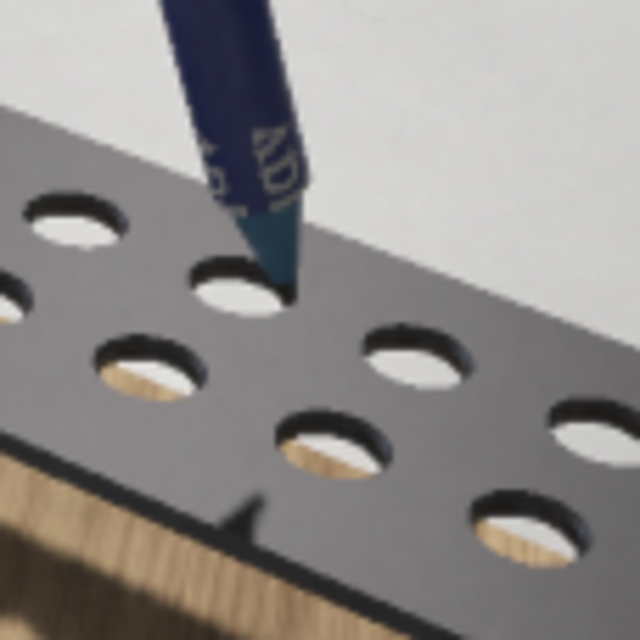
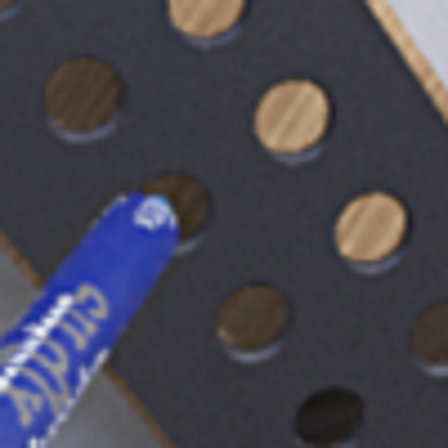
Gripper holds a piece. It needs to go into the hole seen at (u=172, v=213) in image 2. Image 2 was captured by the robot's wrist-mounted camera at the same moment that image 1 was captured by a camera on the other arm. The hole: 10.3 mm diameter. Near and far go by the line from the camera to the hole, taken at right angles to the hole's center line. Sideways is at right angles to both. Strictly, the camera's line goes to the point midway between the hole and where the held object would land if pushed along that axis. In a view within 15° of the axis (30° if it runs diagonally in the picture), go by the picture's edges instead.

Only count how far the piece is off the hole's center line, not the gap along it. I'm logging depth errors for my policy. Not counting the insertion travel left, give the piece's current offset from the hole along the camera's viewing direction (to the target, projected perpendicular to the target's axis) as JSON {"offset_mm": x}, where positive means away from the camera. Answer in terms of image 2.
{"offset_mm": -7.8}
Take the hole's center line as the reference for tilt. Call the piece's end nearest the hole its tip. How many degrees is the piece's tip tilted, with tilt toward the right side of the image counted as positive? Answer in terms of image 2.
17.9°
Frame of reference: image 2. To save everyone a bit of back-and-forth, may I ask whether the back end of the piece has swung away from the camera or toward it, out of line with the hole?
Toward
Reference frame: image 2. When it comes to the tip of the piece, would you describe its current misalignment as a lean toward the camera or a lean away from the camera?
Away
